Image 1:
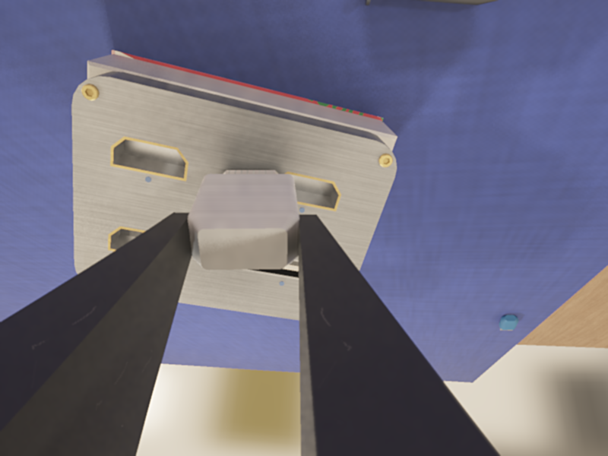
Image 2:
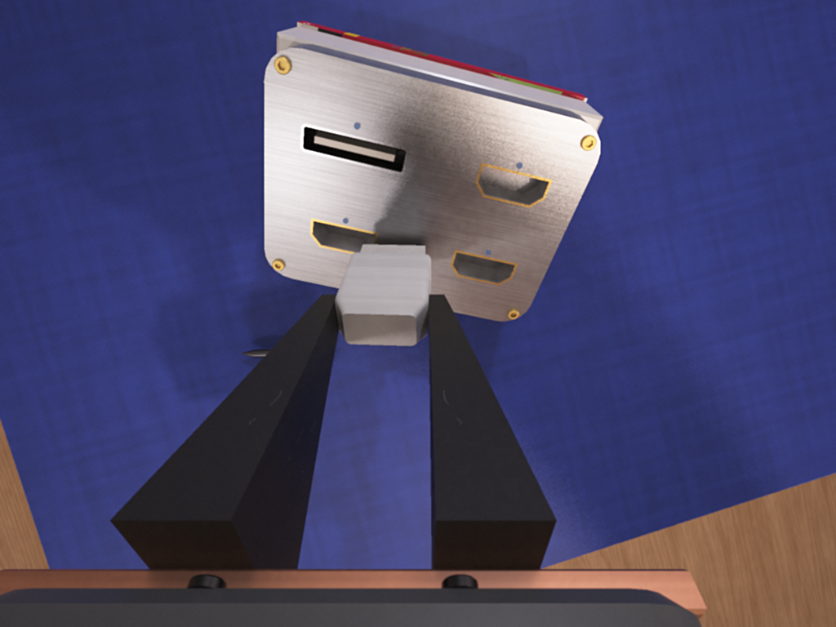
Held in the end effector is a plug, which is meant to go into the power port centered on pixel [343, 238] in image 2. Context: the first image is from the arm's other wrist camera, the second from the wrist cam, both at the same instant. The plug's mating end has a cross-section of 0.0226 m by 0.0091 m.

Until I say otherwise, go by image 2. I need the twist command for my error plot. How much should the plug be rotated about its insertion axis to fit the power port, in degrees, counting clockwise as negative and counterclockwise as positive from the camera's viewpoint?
-13°

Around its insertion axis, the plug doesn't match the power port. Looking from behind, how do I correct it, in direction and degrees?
Clockwise by 13°

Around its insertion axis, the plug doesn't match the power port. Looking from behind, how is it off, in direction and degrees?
Counter-clockwise by 13°

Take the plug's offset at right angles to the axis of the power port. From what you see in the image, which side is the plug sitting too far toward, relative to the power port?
The right

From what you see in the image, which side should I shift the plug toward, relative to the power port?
The left
